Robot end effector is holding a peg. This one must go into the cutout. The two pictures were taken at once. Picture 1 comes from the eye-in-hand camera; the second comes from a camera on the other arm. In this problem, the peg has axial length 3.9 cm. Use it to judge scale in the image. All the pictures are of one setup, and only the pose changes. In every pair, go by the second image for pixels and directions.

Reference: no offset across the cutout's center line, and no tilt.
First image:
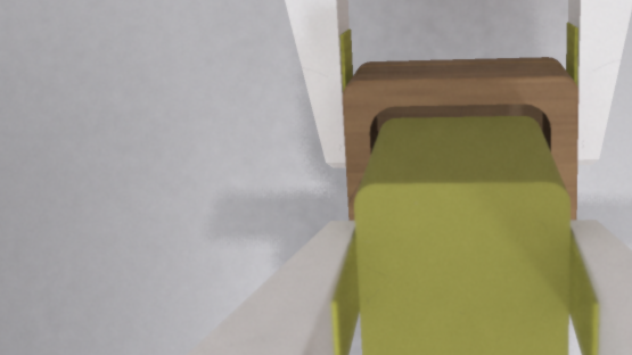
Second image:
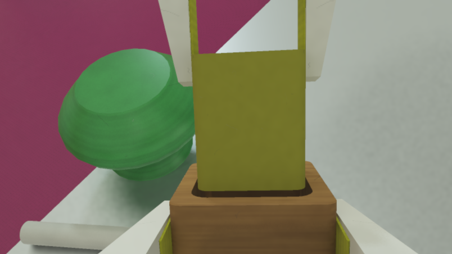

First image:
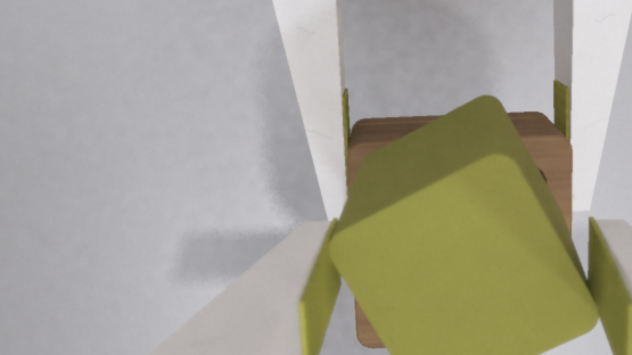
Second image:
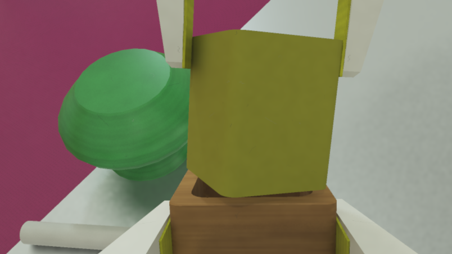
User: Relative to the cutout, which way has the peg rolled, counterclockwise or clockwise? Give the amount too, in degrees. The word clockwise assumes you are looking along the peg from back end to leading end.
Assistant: 28° counterclockwise
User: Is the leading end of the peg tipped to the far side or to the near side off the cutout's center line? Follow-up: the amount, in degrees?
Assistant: 1° to the near side
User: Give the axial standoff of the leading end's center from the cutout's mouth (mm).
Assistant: 5

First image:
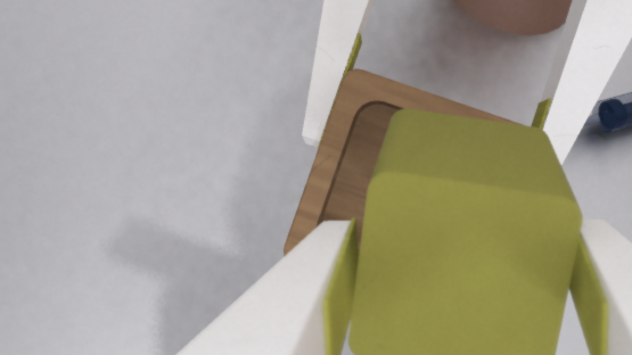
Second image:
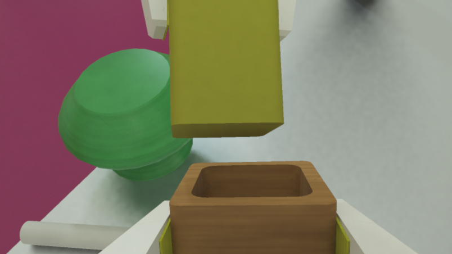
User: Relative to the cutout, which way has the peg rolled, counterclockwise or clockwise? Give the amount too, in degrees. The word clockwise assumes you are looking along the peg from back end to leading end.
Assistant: 11° counterclockwise
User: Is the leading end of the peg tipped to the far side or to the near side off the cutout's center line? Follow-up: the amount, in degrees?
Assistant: 17° to the near side
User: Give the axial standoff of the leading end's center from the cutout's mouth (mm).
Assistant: 17
